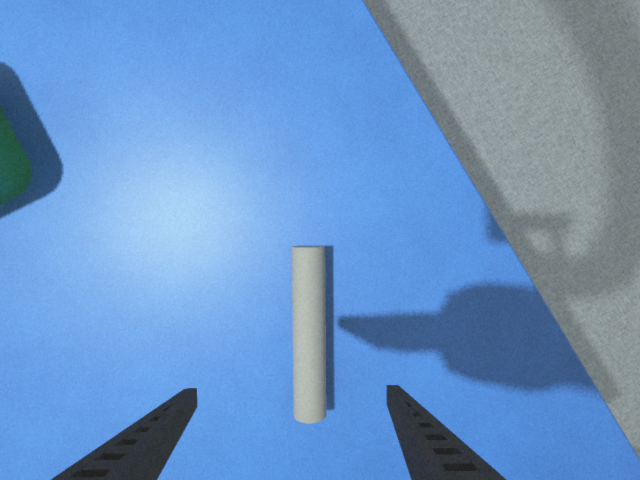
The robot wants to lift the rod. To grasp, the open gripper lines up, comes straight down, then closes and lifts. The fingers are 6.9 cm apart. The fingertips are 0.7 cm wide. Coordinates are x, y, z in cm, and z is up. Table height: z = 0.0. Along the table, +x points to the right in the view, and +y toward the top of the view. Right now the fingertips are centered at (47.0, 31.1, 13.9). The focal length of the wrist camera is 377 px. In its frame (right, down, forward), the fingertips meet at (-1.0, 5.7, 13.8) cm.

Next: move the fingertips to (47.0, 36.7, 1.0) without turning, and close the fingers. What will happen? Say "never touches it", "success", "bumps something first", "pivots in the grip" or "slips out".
never touches it
